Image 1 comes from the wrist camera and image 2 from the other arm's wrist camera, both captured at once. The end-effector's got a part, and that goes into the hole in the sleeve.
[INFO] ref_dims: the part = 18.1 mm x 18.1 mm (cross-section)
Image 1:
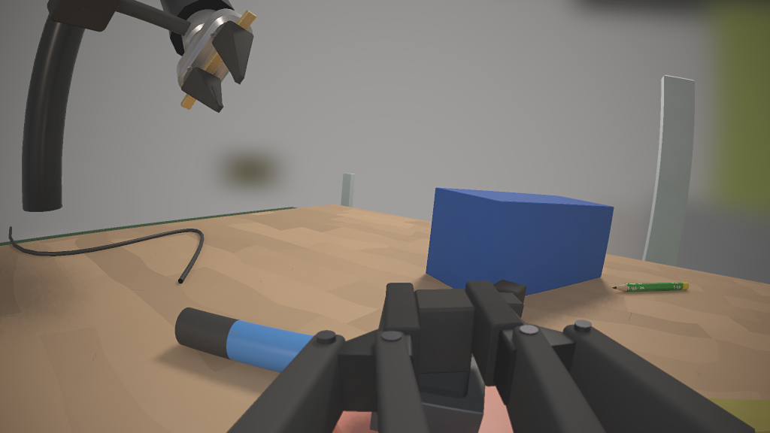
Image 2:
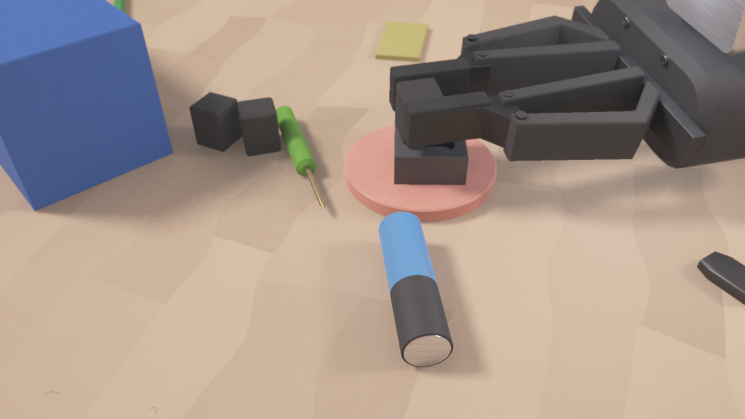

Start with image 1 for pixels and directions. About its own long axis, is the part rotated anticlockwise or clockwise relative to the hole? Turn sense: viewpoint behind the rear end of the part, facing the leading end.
Anticlockwise
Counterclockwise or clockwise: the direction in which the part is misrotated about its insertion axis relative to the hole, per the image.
counterclockwise
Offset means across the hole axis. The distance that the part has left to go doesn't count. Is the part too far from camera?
Yes
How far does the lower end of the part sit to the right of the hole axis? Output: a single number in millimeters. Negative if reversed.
0.3
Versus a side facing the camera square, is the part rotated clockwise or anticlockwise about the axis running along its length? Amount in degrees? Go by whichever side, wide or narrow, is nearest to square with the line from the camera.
Anticlockwise, 8°
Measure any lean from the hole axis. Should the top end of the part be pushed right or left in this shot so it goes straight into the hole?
Right.
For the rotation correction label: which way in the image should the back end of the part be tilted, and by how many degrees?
Right, 6°
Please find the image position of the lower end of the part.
[440, 360]
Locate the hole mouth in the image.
[436, 375]
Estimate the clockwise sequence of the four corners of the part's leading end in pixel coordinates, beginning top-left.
[415, 349], [459, 348], [467, 371], [417, 373]
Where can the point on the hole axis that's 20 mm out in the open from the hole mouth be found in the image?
[445, 321]
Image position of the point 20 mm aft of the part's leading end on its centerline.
[442, 307]
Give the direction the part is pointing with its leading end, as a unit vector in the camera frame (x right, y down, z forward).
[0.01, 0.99, 0.15]
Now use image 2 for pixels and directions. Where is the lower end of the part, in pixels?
[417, 131]
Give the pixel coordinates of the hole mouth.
[430, 136]
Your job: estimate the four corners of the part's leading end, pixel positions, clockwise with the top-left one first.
[396, 123], [429, 119], [439, 140], [405, 145]
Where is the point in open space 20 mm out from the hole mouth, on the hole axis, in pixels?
[432, 98]
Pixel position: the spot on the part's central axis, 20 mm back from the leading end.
[420, 96]
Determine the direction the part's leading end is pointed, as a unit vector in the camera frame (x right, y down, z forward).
[0.00, 0.70, 0.71]
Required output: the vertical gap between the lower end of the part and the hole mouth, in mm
2.5 mm
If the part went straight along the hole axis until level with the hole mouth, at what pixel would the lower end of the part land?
[417, 136]
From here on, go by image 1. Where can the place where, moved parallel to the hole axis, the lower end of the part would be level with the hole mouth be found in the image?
[438, 366]
